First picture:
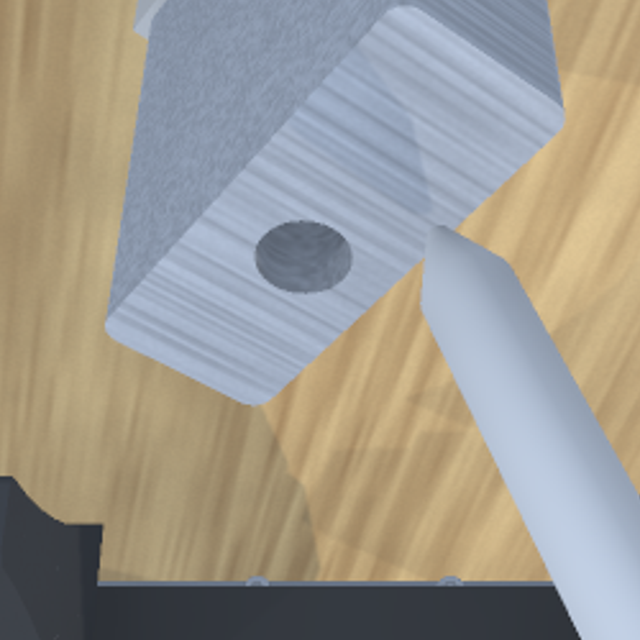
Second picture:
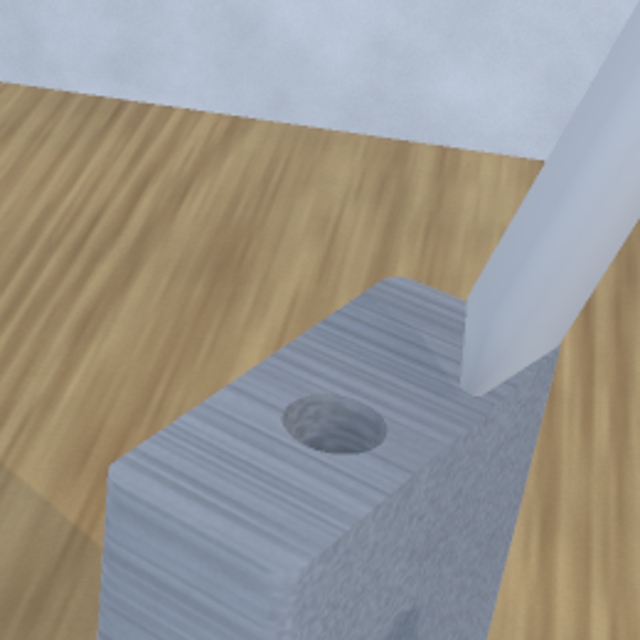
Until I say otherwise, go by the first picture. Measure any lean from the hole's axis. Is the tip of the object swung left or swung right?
It's swung left.
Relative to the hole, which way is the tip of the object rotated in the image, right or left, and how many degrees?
Left, 17 degrees
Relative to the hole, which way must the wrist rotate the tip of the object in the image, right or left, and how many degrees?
Right, 17 degrees
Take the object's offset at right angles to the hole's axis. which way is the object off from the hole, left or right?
right
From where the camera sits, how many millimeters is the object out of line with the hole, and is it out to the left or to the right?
15.4 mm, to the right
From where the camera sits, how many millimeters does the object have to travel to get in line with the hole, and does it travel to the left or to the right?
15.4 mm, to the left
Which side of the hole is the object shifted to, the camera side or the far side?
The camera side, 5.1 mm.
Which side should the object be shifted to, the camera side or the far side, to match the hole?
The far side, 5.1 mm.
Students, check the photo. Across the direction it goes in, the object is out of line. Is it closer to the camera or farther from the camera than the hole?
Closer
